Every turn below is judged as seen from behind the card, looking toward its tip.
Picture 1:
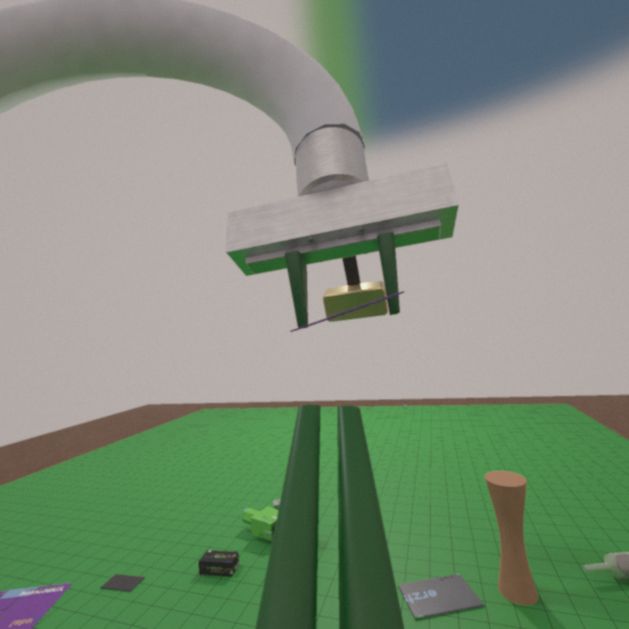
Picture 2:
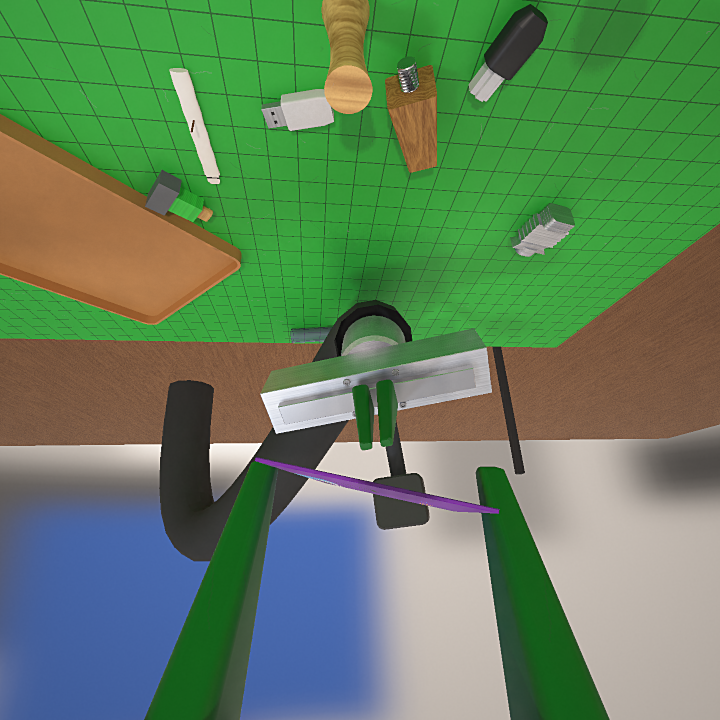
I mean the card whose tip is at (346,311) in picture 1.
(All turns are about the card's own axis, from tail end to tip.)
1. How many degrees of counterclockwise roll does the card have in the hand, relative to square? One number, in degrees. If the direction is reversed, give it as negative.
-10

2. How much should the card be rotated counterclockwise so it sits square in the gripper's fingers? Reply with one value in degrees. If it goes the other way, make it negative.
10
